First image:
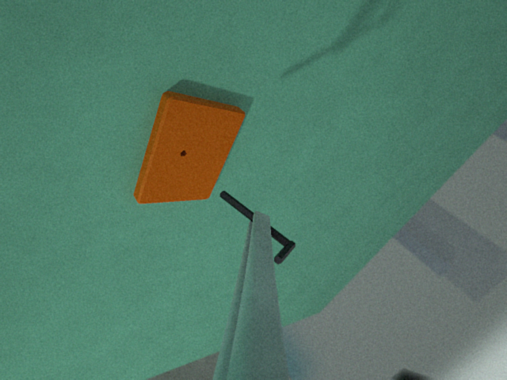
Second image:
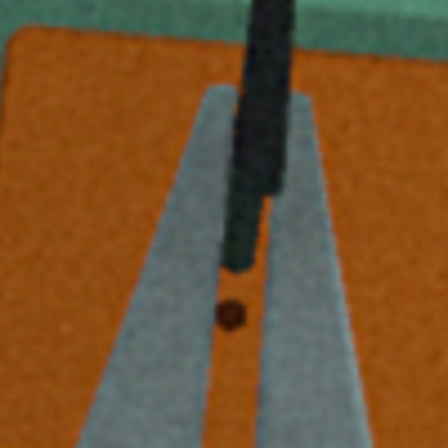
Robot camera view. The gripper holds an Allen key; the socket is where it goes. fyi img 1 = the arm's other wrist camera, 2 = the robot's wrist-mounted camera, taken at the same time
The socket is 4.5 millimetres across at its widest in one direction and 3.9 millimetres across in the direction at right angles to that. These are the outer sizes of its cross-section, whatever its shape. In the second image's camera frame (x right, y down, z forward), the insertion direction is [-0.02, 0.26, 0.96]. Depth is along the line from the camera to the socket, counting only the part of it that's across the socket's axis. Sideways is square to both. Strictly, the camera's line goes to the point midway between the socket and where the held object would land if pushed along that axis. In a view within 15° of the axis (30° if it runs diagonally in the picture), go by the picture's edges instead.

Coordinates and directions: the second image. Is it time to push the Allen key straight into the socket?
No. Swing the Allen key's rear end 3° to the left and 20° toward the bottom of the picture, pivoting on its tip. Move the Allen key 3 mm toward the bottom of the picture. Then guide it straight in.
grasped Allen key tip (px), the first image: (221, 193)
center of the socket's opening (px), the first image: (183, 153)
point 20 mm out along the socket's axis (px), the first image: (200, 174)
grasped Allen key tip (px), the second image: (236, 258)
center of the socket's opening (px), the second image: (229, 314)
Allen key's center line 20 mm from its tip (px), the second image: (251, 158)
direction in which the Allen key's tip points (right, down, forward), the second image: [-0.07, 0.58, 0.82]
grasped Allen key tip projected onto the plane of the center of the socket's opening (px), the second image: (232, 290)
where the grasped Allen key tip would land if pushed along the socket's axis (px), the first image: (188, 153)
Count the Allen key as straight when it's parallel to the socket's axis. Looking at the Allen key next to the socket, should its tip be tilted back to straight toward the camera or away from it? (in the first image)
Its tip should be tilted back away from the camera.
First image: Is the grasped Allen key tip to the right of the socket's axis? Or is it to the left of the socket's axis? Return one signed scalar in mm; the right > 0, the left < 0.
2
